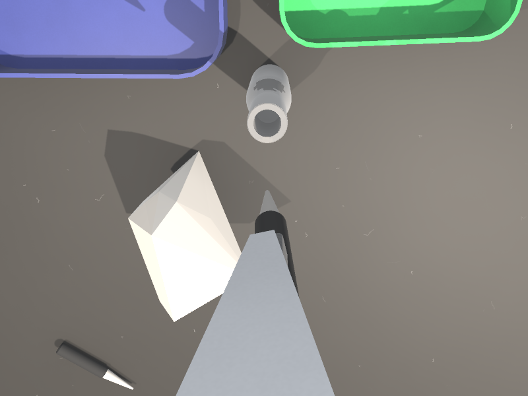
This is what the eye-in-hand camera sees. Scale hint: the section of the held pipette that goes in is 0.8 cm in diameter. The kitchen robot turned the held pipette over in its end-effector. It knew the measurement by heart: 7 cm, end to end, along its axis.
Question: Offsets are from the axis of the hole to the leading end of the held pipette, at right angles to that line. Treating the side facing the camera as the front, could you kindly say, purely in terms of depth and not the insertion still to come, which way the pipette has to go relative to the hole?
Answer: Toward the front

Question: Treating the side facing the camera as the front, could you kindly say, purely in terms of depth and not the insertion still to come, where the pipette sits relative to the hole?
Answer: Behind it

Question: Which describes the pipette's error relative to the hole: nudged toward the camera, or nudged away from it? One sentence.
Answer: It's nudged away from the camera.

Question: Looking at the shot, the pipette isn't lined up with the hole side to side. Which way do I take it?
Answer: Left

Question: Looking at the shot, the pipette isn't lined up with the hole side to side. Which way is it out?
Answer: Right

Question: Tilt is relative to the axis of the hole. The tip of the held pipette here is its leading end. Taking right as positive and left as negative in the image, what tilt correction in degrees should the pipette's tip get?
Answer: 2.8°

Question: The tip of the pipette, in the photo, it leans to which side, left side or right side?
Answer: left
